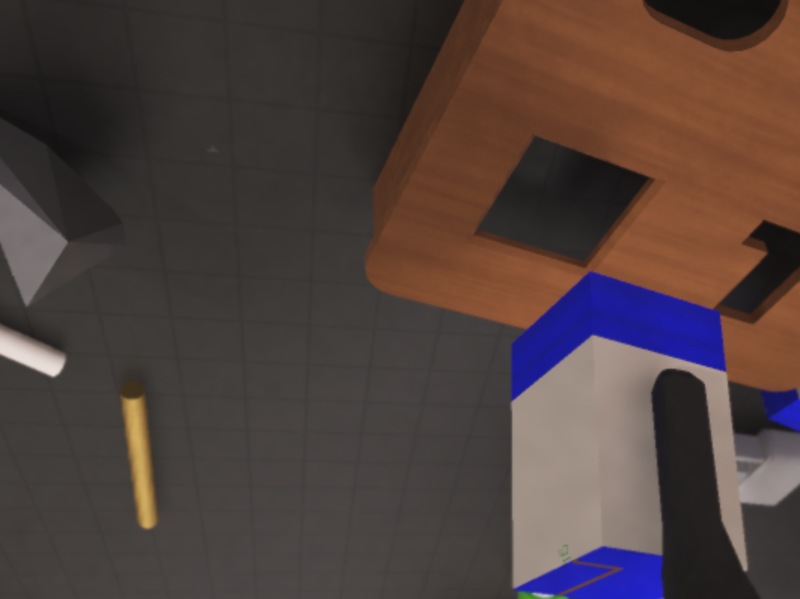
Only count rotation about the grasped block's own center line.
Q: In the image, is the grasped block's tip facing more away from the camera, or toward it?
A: away
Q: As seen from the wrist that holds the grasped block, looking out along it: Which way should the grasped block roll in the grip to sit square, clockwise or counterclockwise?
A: counterclockwise
